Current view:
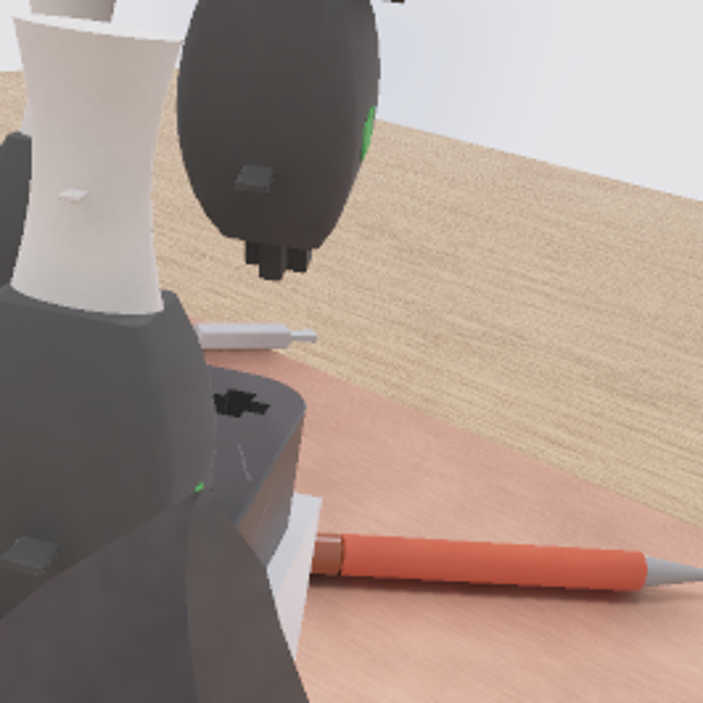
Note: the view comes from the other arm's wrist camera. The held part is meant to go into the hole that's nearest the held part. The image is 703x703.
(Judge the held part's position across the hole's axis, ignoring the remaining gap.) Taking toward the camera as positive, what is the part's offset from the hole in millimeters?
-2.2 mm
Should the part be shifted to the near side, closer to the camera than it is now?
Yes
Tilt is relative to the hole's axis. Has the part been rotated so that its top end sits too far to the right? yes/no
no
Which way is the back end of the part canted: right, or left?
It's canted left.
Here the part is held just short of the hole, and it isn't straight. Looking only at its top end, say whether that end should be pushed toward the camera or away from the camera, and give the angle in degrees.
Away from the camera, 20°
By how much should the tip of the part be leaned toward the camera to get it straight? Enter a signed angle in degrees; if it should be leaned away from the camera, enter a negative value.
20°
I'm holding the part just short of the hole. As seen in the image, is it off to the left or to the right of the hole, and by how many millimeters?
To the right, 4.6 mm
